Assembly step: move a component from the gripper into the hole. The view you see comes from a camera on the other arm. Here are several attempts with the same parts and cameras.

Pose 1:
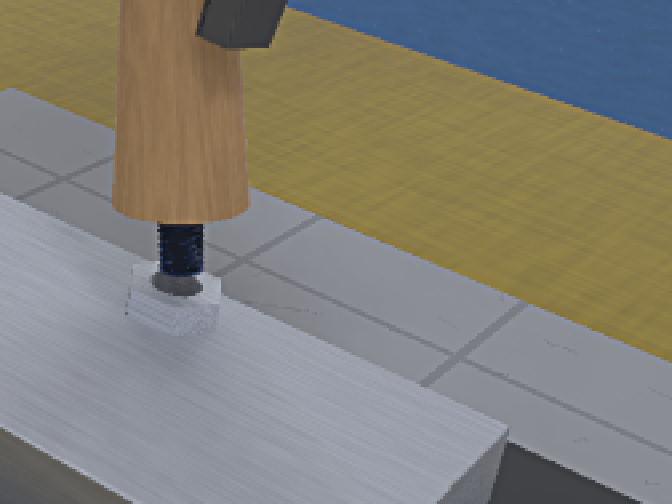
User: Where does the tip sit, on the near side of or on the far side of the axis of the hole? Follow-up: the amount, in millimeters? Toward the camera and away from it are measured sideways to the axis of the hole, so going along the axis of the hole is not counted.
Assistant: 0 mm
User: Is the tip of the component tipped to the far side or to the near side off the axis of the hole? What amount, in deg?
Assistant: near side, 7.5°
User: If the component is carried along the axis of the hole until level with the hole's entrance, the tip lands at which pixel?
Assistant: (178, 282)

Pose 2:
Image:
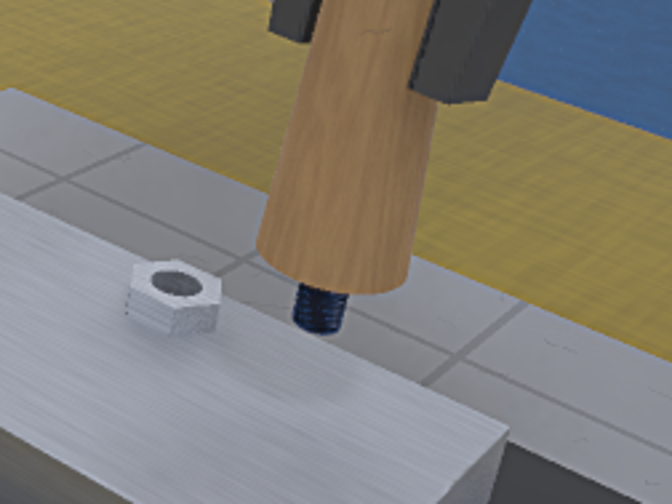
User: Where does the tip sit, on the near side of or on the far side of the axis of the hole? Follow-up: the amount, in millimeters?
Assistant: near side, 16 mm
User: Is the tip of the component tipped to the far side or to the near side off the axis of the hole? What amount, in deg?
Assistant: 0.0°
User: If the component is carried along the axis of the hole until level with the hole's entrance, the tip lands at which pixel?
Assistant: (307, 359)

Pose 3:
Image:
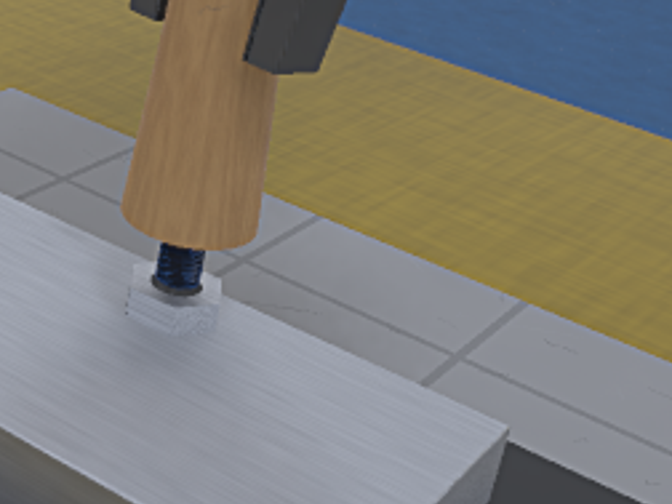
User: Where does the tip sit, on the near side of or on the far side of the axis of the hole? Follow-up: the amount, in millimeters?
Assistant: 0 mm
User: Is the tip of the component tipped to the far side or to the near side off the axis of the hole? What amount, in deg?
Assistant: 0.0°
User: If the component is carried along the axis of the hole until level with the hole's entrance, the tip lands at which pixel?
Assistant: (176, 283)

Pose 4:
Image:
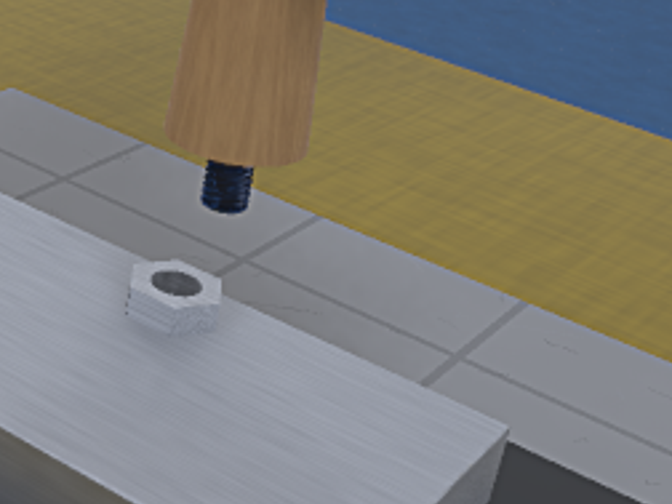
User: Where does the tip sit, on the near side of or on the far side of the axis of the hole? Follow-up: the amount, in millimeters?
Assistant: near side, 5 mm
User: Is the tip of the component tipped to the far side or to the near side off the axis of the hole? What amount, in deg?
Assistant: near side, 0.9°
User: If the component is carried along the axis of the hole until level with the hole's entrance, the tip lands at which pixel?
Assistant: (204, 303)

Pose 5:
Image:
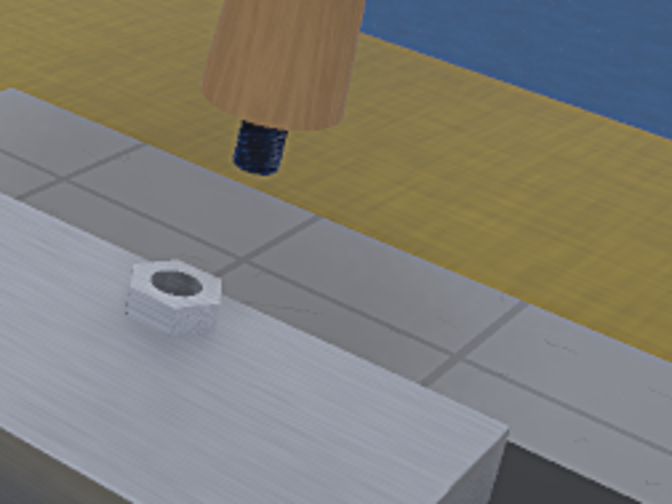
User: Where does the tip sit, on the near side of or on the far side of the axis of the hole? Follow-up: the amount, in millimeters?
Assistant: near side, 1 mm
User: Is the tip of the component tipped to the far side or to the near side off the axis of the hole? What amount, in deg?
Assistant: far side, 1.2°
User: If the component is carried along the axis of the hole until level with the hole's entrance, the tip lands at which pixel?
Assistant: (228, 296)

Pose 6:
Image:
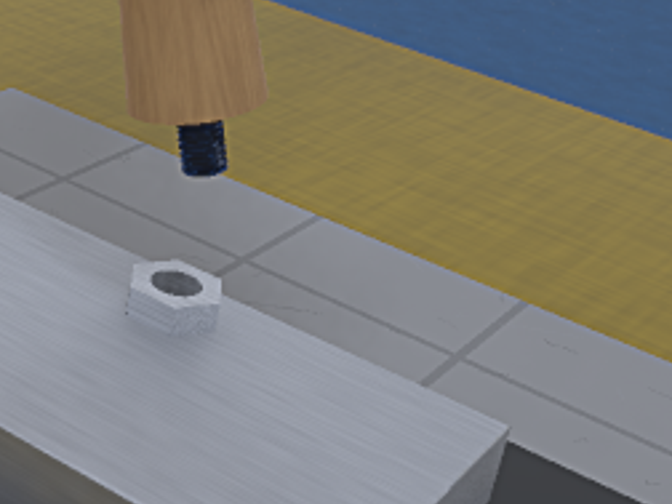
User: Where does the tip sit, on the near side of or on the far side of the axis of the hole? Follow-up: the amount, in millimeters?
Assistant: 0 mm
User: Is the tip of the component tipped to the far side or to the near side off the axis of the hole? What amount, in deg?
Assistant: near side, 2.9°
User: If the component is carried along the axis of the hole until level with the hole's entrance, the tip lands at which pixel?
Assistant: (183, 283)

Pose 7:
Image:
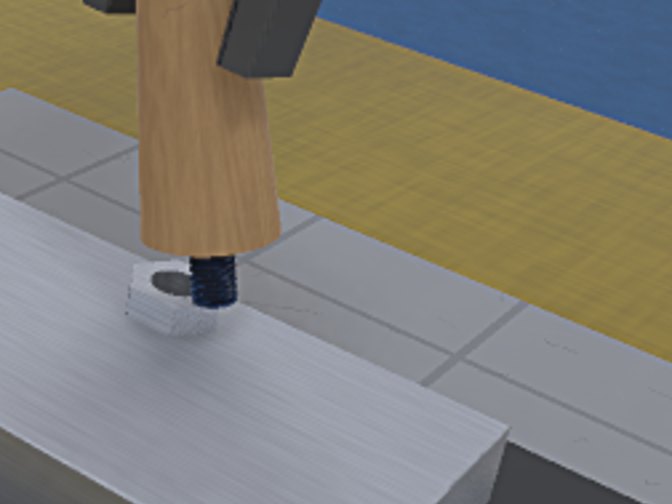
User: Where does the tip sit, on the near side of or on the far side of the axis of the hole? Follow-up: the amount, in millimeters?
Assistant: near side, 5 mm
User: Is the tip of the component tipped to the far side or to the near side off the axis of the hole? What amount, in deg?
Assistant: near side, 6.4°
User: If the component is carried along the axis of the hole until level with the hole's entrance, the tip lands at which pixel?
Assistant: (213, 306)

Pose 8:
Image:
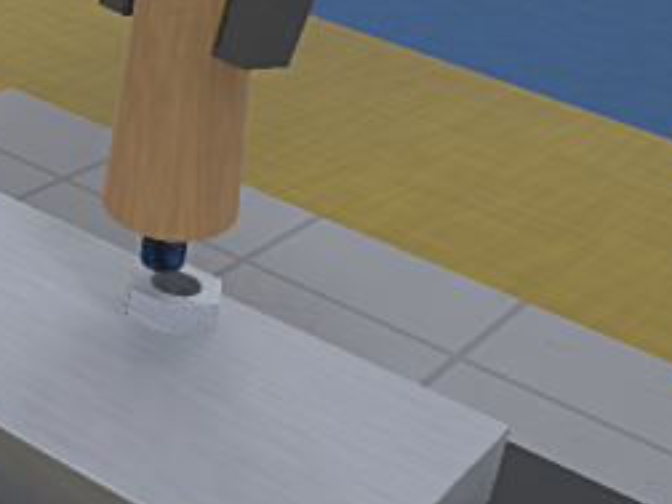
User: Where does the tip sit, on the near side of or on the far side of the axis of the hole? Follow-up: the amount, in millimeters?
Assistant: far side, 3 mm
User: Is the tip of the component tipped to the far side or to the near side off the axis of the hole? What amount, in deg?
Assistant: far side, 7.3°
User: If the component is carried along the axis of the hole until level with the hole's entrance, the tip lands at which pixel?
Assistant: (160, 272)
